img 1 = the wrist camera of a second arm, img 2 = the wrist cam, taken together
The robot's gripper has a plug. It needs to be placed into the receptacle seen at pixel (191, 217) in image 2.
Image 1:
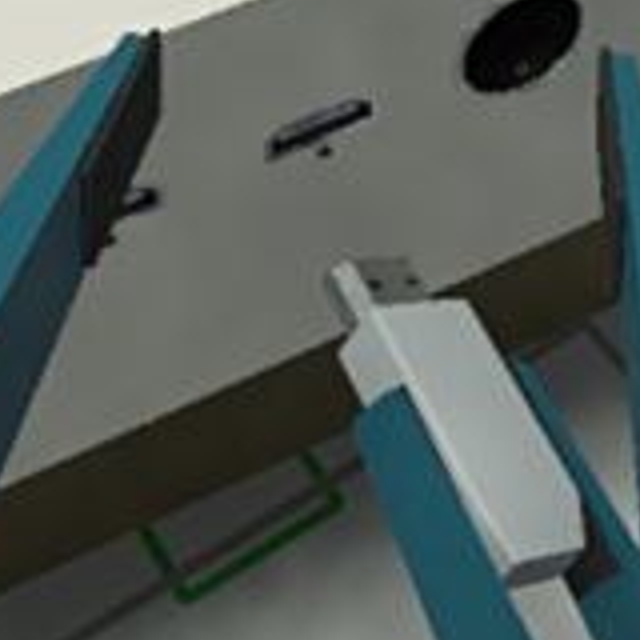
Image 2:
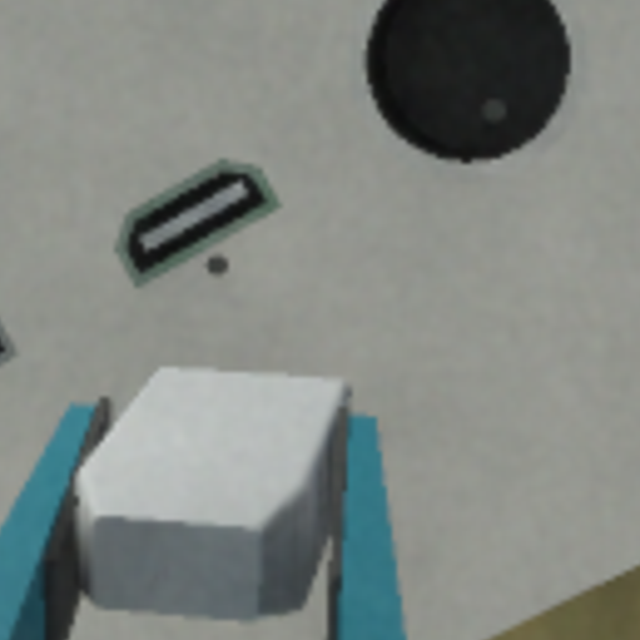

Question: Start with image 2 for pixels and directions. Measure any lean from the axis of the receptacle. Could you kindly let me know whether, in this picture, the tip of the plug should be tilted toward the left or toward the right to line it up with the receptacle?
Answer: The tip should be tilted toward the right.

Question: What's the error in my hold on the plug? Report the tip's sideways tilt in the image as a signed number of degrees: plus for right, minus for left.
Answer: -3°

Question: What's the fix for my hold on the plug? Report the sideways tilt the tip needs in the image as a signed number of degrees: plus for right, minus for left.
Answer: 3°

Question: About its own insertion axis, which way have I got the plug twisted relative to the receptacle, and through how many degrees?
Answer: Clockwise, through 32 degrees.

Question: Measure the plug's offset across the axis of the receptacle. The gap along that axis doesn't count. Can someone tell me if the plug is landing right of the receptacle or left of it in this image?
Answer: It's landing right of it.

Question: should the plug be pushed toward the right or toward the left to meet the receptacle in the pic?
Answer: toward the left

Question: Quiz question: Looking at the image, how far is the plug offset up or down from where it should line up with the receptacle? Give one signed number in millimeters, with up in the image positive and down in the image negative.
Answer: -14.7 mm

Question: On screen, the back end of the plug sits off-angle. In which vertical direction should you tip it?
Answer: Up
